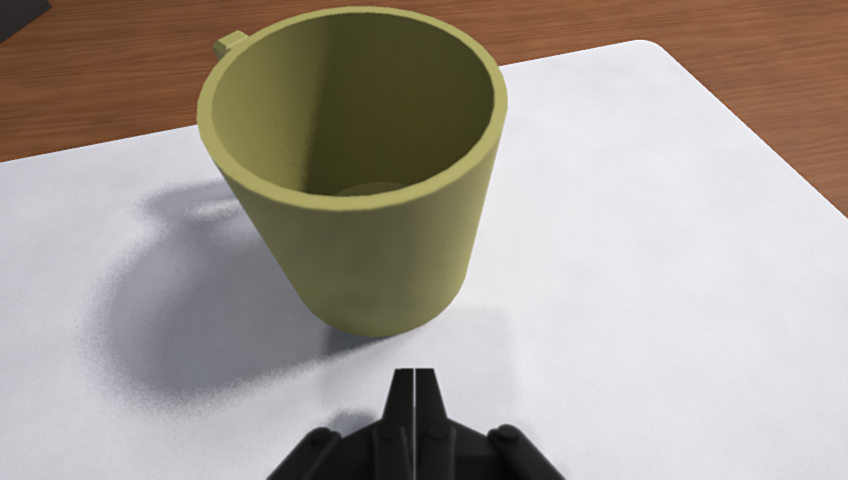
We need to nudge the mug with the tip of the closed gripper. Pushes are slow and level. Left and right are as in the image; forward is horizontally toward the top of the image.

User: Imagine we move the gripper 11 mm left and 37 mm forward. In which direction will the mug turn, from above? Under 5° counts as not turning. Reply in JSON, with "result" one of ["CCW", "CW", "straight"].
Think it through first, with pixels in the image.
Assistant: The push goes from [414, 386] to [384, 278].
In the image, it goes mostly up.
The center of mass is at [362, 192]. Projected to the push's height, it's at [365, 211].
The push's line passes through the center of mass.
Pushing up, through the center of mass, slides it with almost no turn.
Answer: {"result": "straight"}

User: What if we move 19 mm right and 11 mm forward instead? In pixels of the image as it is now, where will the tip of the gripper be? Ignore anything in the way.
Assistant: [473, 352]

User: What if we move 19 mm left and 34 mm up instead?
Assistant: [332, 357]
